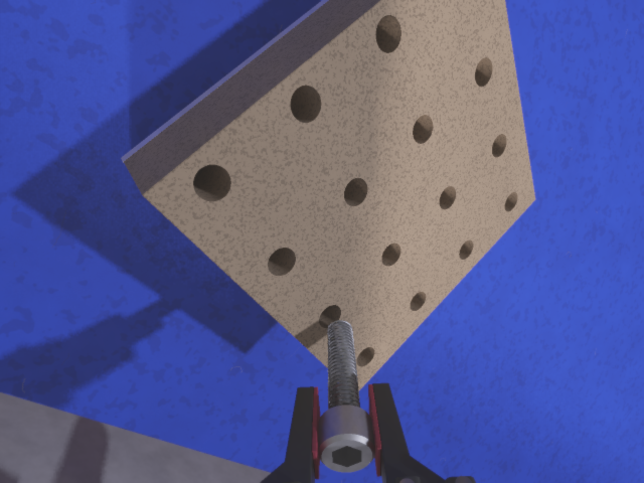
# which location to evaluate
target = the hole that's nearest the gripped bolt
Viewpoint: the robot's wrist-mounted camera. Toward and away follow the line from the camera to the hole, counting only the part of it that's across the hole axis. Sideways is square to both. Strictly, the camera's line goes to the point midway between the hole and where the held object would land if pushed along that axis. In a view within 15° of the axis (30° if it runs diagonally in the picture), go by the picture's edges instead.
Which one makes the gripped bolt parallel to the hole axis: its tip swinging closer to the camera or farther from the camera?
Closer
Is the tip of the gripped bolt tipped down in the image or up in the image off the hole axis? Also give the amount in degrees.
26 deg up
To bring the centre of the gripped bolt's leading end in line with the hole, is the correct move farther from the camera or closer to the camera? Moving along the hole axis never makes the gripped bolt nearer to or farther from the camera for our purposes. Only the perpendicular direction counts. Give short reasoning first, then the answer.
Tip at [340, 329], hole at [330, 316]
Gap along the axis ≈ 8.3 mm
Pushed straight in, it lands at [330, 320]
Its miss has a component of 2.6 px farther from the camera
Scale that way ≈ 1.41 px/mm
Offset = 2.6 / 1.41 = 1.8 mm
=> Closer
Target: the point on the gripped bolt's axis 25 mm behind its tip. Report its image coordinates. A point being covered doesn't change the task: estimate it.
[342, 369]
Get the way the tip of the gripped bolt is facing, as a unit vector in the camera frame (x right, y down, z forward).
[-0.01, -0.44, 0.90]
